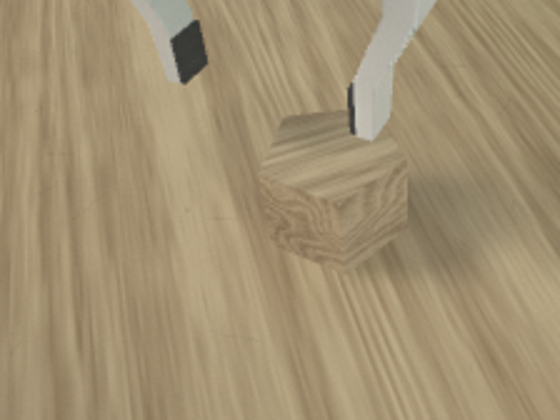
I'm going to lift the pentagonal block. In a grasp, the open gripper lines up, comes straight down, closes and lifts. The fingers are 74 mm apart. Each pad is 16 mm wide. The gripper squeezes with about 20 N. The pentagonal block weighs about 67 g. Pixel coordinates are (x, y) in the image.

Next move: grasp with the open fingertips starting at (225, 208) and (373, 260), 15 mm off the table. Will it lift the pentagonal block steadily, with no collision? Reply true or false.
true
